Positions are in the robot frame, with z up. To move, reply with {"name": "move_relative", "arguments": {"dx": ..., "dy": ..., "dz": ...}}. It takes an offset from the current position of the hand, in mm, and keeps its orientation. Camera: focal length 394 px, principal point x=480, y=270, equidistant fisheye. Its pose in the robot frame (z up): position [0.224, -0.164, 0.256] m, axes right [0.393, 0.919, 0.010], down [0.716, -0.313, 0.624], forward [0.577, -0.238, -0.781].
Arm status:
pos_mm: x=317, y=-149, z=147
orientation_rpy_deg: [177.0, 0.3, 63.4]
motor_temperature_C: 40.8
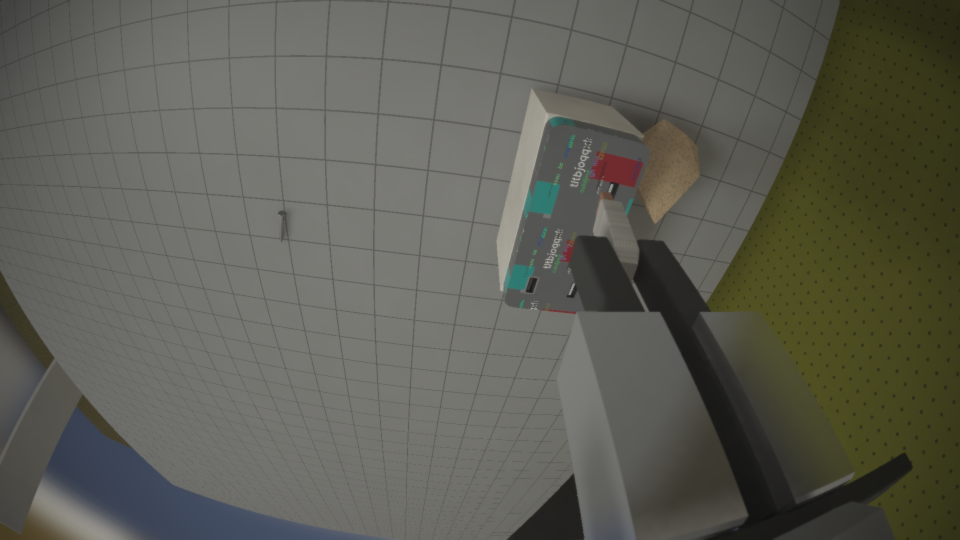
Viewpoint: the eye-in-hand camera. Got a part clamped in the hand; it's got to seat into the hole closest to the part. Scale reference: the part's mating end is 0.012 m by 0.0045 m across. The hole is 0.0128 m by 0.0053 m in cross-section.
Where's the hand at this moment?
x=317, y=-149, z=147
